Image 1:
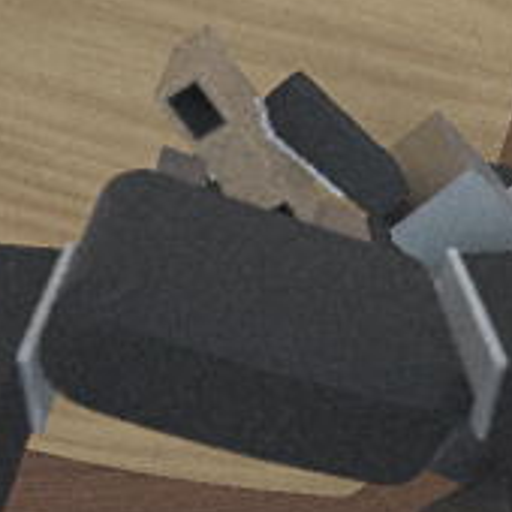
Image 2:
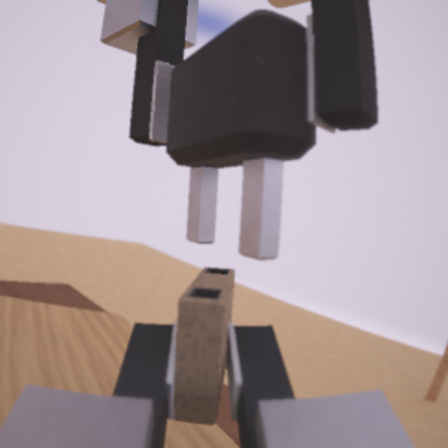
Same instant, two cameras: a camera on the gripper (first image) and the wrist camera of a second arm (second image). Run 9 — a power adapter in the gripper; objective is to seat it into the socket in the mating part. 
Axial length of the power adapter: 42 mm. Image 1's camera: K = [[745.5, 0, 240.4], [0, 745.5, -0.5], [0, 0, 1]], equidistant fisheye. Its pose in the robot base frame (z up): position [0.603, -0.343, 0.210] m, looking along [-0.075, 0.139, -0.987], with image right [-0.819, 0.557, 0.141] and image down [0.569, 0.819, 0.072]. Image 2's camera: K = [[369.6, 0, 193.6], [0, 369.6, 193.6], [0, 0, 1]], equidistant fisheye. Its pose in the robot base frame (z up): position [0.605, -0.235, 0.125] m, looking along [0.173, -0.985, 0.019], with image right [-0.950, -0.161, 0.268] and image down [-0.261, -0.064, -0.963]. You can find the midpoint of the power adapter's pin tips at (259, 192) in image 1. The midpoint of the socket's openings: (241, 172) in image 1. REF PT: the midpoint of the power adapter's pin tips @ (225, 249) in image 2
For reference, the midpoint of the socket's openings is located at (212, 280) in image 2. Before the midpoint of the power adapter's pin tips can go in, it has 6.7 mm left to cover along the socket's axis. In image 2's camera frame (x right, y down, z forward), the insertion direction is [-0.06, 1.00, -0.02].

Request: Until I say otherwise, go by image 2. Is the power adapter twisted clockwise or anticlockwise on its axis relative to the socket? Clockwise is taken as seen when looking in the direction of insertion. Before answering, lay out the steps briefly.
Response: Across its leading end, its midline runs from (216, 249) to (233, 249)
Matched to the socket, that would run from (214, 248) to (235, 250)
So it's rolled about 35° anticlockwise
Final answer: Anticlockwise

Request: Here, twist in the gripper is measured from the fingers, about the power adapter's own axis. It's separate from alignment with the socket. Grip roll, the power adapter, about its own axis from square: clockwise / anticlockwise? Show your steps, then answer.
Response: Across its leading end, its midline runs from (216, 249) to (233, 249)
Square in the fingers, that would run from (218, 249) to (231, 248)
So it's rolled about 20° clockwise
Final answer: Clockwise

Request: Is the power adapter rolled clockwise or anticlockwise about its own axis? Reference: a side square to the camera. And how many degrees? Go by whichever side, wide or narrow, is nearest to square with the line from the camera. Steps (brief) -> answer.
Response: Across its leading end, its midline runs from (216, 249) to (233, 249)
Square to the camera, that would run from (214, 248) to (235, 249)
So it's rolled about 31° anticlockwise
Final answer: 31° anticlockwise

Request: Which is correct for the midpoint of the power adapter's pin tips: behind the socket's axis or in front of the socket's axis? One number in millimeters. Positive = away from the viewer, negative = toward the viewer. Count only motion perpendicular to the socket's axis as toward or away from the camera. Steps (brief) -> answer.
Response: Image 2: leading end at (225, 249), socket at (212, 280)
Image 1: leading end at (259, 192), socket at (241, 172)
Let g be the gap along the axis, d the offset away from image 2's camera, and s the offset to the right in image 2
s ≈ 2.1 mm
In image 2 it looks 6.2 mm out along the axis: 0.98 g + 0.21 d = 6.2
In image 1 it looks 2.6 mm out along the axis: 0.44 g - 0.68 d - 0.59 s = 2.6
Solving: g = 6.6 mm, d = -1.4 mm
Final answer: -1.4
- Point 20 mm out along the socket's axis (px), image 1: (239, 246)
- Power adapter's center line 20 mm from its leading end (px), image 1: (260, 275)
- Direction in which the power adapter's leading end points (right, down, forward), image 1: [0.02, -0.22, 0.98]
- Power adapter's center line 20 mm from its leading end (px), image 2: (230, 147)
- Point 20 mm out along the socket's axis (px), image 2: (218, 181)
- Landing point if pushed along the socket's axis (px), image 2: (222, 282)
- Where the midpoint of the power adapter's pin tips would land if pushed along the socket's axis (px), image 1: (259, 170)
